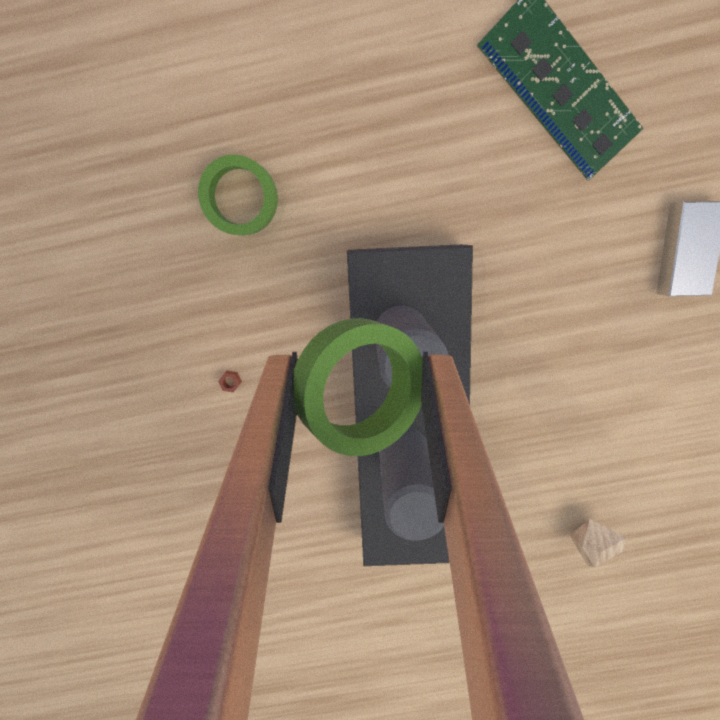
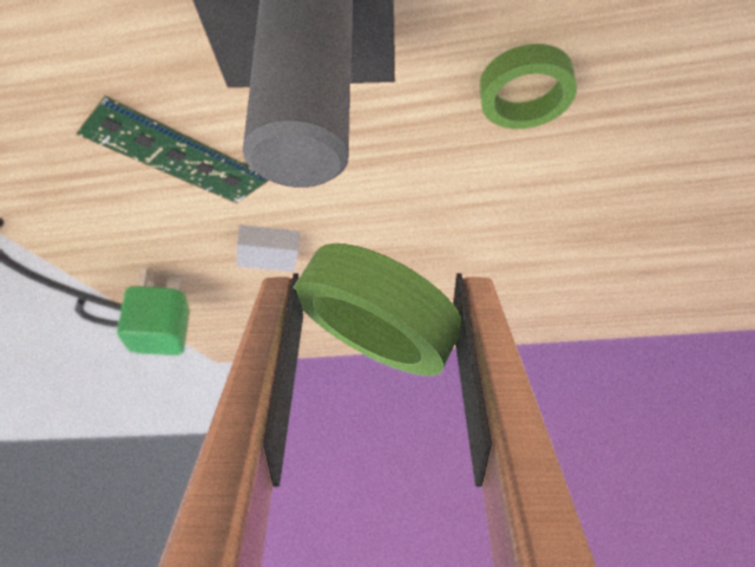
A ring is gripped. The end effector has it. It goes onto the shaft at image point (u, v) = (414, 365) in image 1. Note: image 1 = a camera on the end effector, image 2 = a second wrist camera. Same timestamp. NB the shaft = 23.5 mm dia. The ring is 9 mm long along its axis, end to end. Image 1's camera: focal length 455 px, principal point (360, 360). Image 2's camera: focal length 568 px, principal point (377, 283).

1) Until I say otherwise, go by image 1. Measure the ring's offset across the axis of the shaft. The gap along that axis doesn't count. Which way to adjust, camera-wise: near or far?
Far.

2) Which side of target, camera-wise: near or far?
Near.

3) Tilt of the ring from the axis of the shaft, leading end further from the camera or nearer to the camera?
Nearer

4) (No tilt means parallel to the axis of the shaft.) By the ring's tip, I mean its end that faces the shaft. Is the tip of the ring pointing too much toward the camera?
Yes

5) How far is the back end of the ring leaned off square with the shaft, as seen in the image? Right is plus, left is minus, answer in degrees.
27°

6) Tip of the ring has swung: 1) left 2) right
1

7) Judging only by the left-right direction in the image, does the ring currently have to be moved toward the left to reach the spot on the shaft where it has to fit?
No
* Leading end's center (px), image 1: (352, 381)
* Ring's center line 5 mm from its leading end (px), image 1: (361, 387)
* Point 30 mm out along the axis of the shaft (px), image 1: (427, 396)
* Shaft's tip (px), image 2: (295, 163)
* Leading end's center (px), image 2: (387, 293)
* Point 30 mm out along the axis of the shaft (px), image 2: (287, 287)
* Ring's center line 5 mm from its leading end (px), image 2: (376, 313)
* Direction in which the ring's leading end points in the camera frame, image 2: [0.46, -0.81, 0.36]
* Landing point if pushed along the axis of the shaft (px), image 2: (386, 173)
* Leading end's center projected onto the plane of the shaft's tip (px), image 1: (353, 353)
